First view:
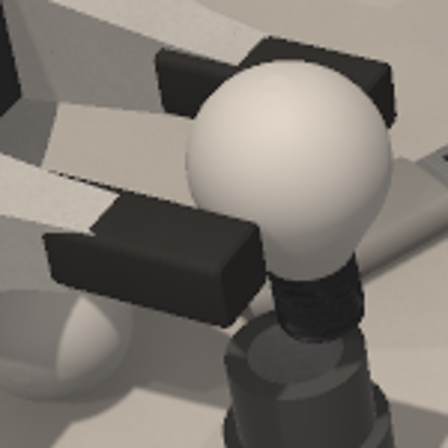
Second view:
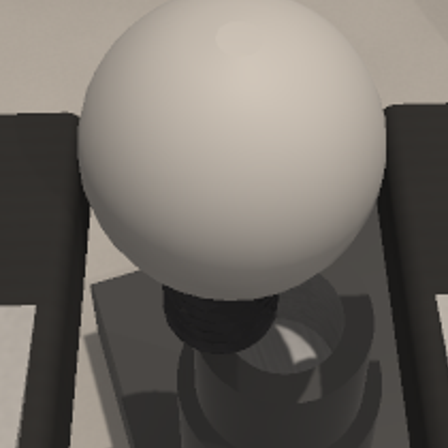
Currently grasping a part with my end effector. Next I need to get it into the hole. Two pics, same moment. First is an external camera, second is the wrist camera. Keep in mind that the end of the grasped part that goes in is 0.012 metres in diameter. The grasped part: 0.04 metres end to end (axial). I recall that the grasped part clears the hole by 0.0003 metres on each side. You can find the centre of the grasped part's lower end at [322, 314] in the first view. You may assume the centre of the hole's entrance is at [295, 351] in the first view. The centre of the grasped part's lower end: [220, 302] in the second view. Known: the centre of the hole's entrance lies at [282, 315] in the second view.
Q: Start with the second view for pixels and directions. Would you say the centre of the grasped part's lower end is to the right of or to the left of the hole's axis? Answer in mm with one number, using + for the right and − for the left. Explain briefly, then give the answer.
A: Leading end at [220, 302], hole at [282, 315]
Gap along the axis ≈ 1.4 mm
Pushed straight in, it lands at [220, 309]
Its miss has a component of 62.9 px to the left
Scale that way ≈ 9.76 px/mm
Offset = 62.9 / 9.76 = 6.4 mm
Answer: -6.4
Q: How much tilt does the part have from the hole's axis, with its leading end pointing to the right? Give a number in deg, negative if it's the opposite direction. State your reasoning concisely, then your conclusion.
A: Leading end at [220, 302]
30 mm back along its center line: [233, 119]
If it were straight, that would be at [216, 115]
The difference has a component of 17.2 px to the right
At about 12.09 px/mm, that's 17.2 / 12.09 = 1.4 mm
Its back end leans asin(1.4 / 30) = 3° that way, so its leading end points to the left
Answer: -3
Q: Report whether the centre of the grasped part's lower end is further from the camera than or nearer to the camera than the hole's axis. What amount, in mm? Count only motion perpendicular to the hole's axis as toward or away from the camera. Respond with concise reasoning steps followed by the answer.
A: The second view: leading end at [220, 302], hole at [282, 315]
The first view: leading end at [322, 314], hole at [295, 351]
Let g be the gap along the axis, d the offset away from the second view's camera, and s the offset to the right in the second view
s ≈ -6.4 mm
In the second view it looks 0.8 mm out along the axis: 0.49 g + 0.87 d + 0.05 s = 0.8
In the first view it looks 4.3 mm out along the axis: 0.74 g - 0.41 d - 0.53 s = 4.3
Solving: g = 1.5 mm, d = 0.5 mm
Answer: further, 0.5 mm
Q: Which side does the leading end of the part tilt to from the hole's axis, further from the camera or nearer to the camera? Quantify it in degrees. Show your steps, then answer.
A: Leading end at [220, 302]
30 mm back along its center line: [233, 119]
If it were straight, that would be at [216, 115]
The difference has a component of 4.1 px nearer to the camera
At about 9.49 px/mm, that's 4.1 / 9.49 = 0.4 mm
Its back end leans asin(0.4 / 30) = 1° that way, so its leading end points further from the camera
Answer: further, 1 degree
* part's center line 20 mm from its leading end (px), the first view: [299, 204]
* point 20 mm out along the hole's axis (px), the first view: [276, 237]
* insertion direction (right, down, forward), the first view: [-0.02, 0.76, 0.65]
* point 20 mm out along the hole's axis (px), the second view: [289, 202]
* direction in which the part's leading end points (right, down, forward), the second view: [-0.05, 0.71, 0.70]
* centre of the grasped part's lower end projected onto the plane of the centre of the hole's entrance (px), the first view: [323, 322]
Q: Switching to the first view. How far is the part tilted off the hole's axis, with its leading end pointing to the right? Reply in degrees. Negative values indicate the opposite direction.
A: +2
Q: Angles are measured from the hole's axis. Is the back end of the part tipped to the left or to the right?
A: left
